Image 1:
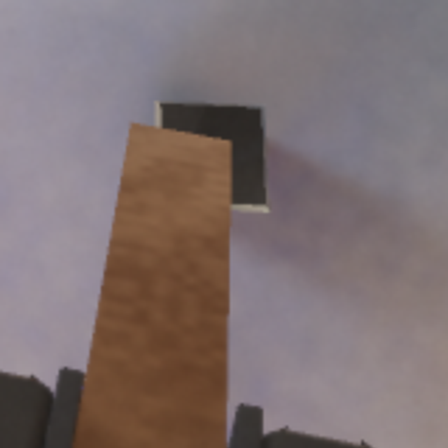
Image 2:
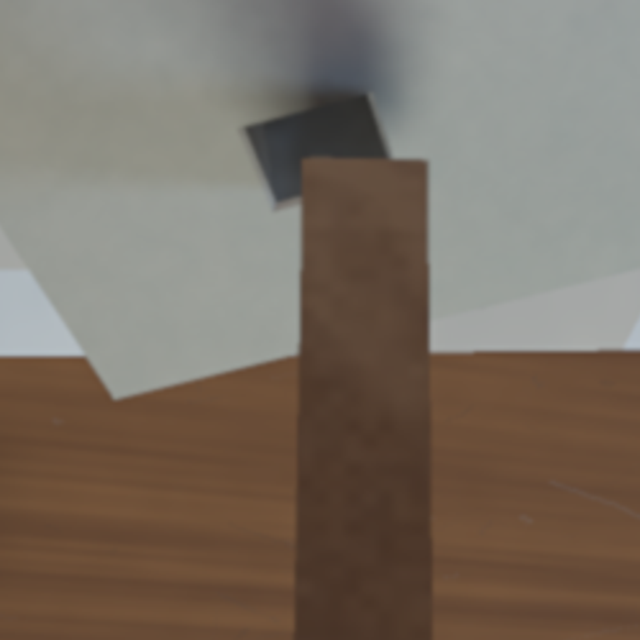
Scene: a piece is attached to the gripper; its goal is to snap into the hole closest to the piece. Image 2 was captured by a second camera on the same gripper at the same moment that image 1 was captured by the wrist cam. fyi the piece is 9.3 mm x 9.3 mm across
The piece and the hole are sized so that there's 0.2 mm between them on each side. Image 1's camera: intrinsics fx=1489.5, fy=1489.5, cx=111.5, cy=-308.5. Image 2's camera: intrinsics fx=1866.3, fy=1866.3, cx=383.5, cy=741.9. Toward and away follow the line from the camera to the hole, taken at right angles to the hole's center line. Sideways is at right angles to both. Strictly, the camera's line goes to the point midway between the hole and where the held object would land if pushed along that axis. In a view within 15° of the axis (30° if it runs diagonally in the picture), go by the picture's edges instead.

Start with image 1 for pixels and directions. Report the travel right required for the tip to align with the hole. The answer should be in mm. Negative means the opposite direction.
3
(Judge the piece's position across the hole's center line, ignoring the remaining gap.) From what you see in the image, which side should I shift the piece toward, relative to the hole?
The right
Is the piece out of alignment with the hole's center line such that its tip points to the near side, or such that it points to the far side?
far side
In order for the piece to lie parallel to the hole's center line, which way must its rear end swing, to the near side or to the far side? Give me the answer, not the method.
far side
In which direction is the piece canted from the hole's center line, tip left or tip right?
left
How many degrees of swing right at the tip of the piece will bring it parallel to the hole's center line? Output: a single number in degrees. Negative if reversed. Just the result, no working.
8
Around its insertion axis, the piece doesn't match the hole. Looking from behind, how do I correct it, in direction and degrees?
Counter-clockwise by 12°
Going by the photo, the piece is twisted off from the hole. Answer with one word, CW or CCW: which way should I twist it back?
CCW
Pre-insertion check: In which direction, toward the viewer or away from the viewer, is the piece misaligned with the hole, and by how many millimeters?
Away from the viewer, 1 mm
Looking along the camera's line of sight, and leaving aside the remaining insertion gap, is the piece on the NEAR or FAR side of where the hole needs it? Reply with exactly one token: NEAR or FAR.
FAR
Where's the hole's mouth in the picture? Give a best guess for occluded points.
(212, 156)
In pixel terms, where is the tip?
(172, 176)
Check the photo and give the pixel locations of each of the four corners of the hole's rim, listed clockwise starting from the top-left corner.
(159, 105), (260, 109), (265, 208), (164, 201)
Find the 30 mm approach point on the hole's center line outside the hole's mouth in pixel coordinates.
(142, 333)
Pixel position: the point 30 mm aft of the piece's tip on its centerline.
(153, 364)
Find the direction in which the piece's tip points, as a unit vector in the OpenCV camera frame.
[0.09, -0.13, 0.99]
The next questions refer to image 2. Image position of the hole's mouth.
(320, 154)
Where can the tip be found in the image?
(365, 192)
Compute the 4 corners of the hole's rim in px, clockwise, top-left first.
(243, 130), (368, 97), (393, 177), (276, 207)
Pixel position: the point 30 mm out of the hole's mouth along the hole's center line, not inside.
(378, 493)
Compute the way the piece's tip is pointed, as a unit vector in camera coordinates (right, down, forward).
[0.00, -0.94, 0.33]
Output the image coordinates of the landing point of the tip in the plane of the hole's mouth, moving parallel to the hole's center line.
(356, 144)
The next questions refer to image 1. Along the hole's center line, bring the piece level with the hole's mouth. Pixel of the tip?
(182, 155)
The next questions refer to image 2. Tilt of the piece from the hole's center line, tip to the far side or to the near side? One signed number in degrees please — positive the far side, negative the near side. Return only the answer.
-1
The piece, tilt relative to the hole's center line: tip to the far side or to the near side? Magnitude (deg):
near side, 1°
